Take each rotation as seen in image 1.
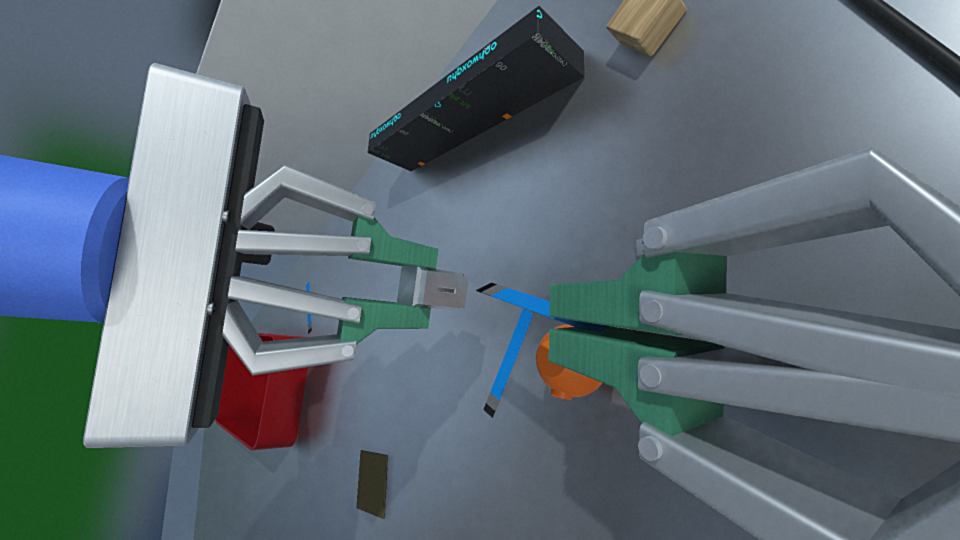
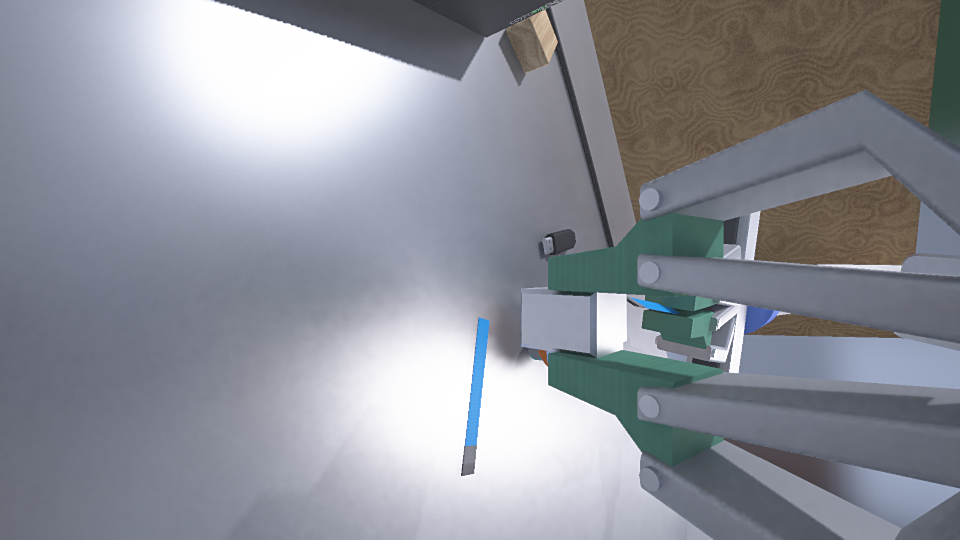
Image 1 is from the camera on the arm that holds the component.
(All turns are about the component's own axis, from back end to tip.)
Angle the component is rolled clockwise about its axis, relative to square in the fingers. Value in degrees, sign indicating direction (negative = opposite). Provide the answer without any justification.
-23
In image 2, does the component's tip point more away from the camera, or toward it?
toward
